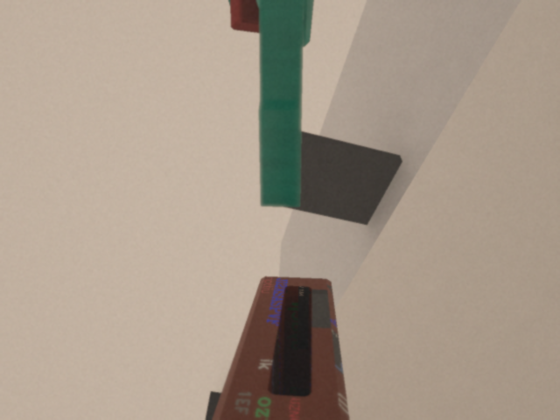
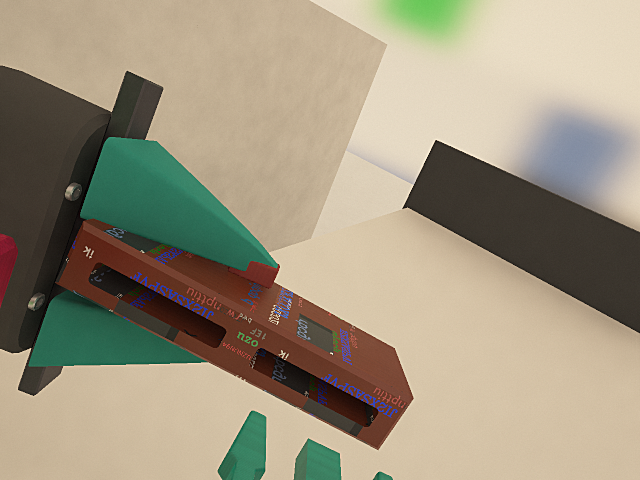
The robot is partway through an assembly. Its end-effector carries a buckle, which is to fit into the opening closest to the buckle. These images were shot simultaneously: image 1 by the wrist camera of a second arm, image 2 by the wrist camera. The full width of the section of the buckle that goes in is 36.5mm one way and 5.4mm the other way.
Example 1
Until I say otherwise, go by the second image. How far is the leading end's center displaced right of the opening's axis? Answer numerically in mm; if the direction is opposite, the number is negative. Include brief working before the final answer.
Leading end at [317, 454], opening at [314, 388]
Gap along the axis ≈ 27.3 mm
Pushed straight in, it lands at [319, 382]
Its miss has a component of 4.1 px right
Scale that way ≈ 3.7 px/mm
Offset = 4.1 / 3.7 = 1.1 mm
Answer: 1.1
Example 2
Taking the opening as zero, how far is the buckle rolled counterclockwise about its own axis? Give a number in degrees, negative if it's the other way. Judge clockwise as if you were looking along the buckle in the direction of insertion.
2
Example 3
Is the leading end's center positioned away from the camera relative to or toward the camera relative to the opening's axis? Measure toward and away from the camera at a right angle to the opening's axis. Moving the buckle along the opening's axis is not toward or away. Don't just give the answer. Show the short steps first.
The second image: leading end at [317, 454], opening at [314, 388]
The first image: leading end at [285, 188], opening at [295, 326]
Let g be the gap along the axis, d the offset away from the second image's camera, and s the offset to the right in the second image
s ≈ 1.1 mm
In the second image it looks 12.6 mm out along the axis: 0.52 g + 0.85 d - 0.01 s = 12.6
In the first image it looks 23.6 mm out along the axis: 0.86 g + 0.22 d + 0.45 s = 23.6
Solving: g = 27.4 mm, d = -1.9 mm
Answer: toward
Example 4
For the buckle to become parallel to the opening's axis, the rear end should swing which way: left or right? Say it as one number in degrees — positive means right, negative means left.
0
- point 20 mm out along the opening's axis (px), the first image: [296, 227]
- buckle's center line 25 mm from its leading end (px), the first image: [286, 37]
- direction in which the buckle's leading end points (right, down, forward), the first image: [-0.01, 0.98, 0.21]
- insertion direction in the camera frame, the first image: [-0.01, 0.98, 0.21]
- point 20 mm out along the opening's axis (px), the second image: [312, 438]
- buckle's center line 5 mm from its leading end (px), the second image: [317, 473]
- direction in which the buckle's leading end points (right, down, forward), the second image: [0.01, -0.20, 0.98]
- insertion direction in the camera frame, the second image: [0.01, -0.20, 0.98]
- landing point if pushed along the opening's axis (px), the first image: [284, 325]
